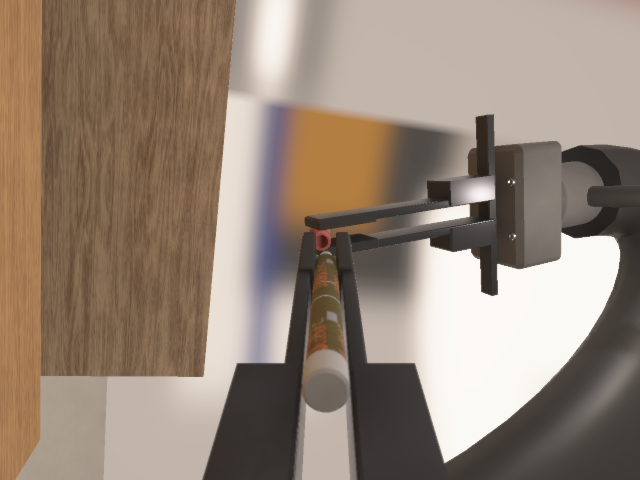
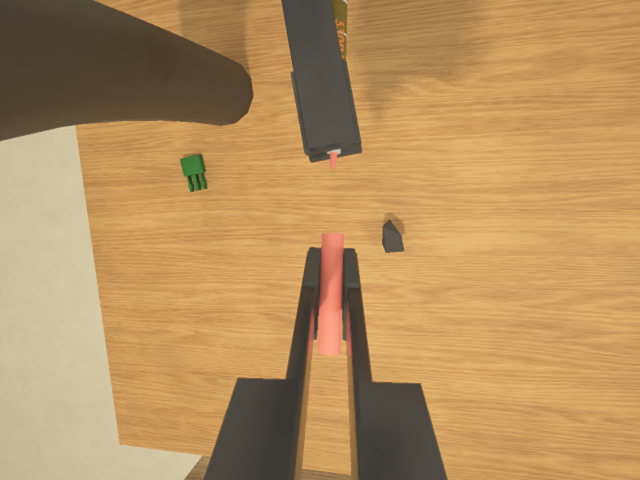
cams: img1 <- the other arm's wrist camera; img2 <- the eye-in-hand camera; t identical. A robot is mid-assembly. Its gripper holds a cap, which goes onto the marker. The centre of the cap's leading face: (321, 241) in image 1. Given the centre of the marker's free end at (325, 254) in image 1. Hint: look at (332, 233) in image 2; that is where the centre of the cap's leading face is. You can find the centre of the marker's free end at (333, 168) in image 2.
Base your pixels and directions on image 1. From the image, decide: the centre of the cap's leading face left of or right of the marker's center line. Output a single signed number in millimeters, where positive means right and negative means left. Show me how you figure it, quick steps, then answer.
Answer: Leading end at (321, 241), marker at (325, 254)
Gap along the axis ≈ 27.1 mm
Pushed straight on, it lands at (320, 253)
Its miss has a component of 5.1 px left
Scale that way ≈ 2.22 px/mm
Offset = 5.1 / 2.22 = 2.3 mm
So: -2.3
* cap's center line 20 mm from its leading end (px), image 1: (321, 234)
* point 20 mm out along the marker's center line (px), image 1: (325, 245)
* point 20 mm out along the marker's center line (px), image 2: (331, 216)
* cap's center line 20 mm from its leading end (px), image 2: (331, 280)
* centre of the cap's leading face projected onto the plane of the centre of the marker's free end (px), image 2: (334, 170)
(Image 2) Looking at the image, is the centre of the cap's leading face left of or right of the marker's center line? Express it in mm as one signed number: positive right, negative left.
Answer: +0.5
